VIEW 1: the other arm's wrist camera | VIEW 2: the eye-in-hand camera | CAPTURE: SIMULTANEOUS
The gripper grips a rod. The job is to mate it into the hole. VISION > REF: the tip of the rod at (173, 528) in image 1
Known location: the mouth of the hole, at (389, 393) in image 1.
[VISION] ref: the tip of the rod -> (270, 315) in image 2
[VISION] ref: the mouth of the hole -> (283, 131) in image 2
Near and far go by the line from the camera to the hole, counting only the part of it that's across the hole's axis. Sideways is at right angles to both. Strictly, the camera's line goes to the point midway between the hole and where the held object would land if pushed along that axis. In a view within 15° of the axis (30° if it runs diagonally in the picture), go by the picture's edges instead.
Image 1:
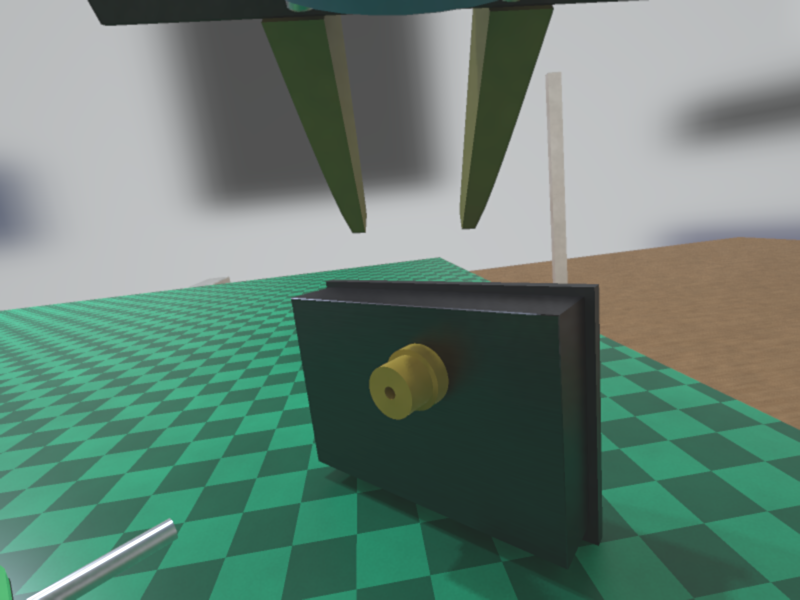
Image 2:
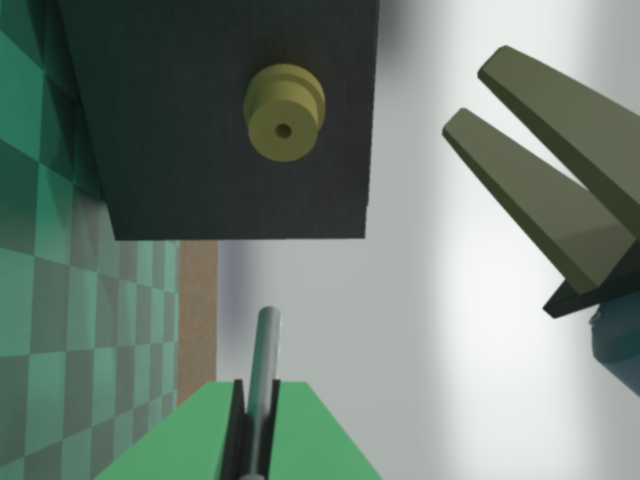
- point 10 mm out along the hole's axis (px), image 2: (281, 151)
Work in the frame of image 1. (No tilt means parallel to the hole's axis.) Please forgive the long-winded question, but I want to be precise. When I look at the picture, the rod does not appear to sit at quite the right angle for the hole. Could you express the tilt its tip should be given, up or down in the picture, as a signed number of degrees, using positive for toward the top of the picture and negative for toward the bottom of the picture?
+2°
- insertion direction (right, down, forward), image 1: [0.62, -0.23, 0.75]
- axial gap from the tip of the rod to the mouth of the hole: 64 mm
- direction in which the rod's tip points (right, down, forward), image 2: [0.00, -0.54, 0.84]
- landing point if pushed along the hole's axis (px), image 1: (391, 394)
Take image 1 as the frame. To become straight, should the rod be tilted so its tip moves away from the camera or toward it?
It should be tilted so its tip moves away from the camera.
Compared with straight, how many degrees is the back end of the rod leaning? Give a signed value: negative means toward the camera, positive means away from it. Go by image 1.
+4°
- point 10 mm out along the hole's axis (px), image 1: (367, 406)
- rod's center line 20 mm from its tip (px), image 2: (261, 404)
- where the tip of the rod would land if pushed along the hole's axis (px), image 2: (282, 133)
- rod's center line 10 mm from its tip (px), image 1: (111, 564)
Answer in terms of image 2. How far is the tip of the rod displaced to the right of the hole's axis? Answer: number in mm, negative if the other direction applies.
0
